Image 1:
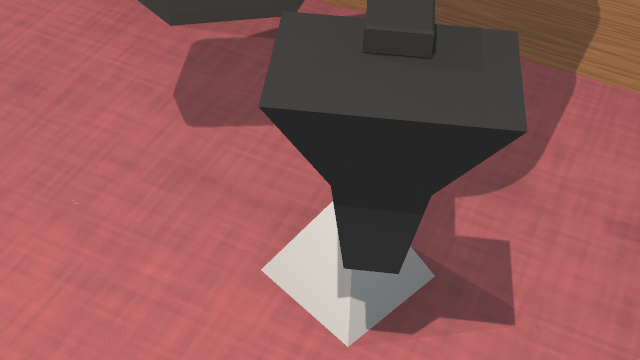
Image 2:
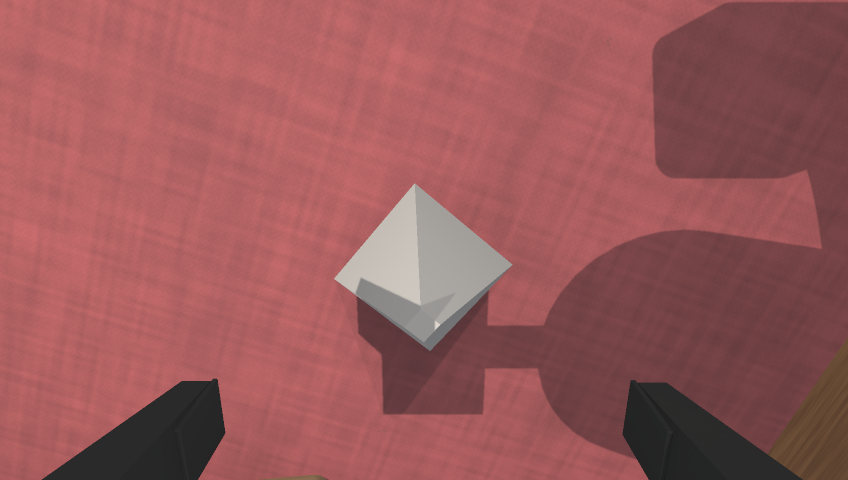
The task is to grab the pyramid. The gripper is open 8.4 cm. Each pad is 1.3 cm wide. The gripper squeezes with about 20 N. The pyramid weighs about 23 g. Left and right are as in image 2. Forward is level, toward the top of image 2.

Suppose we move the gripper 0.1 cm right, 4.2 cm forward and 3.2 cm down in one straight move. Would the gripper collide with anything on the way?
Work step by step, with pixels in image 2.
Path of the gripper's tip: [423, 406] to [426, 178]
Height above the table: 6.1 cm to 2.9 cm
Nothing is in the way.
Answer: No.

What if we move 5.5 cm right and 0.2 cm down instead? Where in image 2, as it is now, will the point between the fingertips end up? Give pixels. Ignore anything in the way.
[683, 400]
